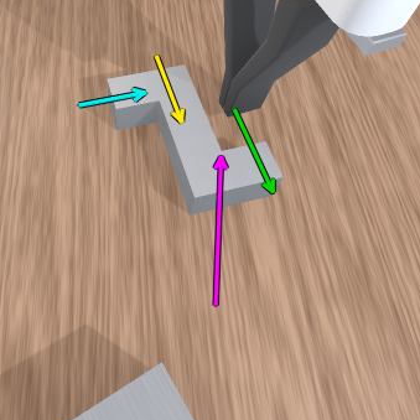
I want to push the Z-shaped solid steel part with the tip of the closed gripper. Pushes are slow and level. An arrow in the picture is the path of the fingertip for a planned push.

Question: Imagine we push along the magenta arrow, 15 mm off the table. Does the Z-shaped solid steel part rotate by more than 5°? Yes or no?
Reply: Yes
